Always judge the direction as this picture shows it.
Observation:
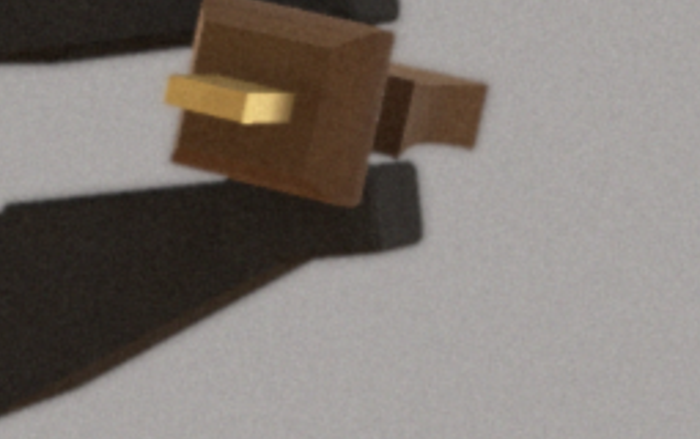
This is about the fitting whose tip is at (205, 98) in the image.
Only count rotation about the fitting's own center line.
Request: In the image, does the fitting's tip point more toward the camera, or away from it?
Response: toward

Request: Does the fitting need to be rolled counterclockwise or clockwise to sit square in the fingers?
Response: counterclockwise

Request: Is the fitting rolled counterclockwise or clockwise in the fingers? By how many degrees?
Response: clockwise, 19°
